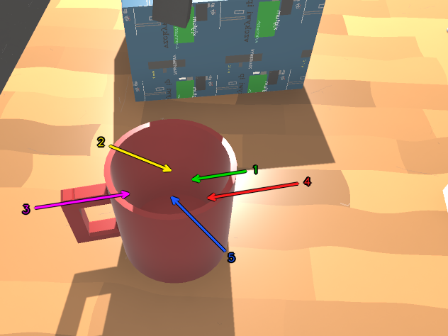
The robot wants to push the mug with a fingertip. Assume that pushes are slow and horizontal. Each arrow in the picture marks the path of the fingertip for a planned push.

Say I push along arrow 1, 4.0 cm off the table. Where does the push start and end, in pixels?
From (245, 171) to (193, 179)

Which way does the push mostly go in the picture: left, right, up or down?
left

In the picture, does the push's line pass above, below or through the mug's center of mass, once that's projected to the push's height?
Above it

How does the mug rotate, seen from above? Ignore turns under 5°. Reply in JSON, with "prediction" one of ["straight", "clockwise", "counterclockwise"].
{"prediction": "counterclockwise"}
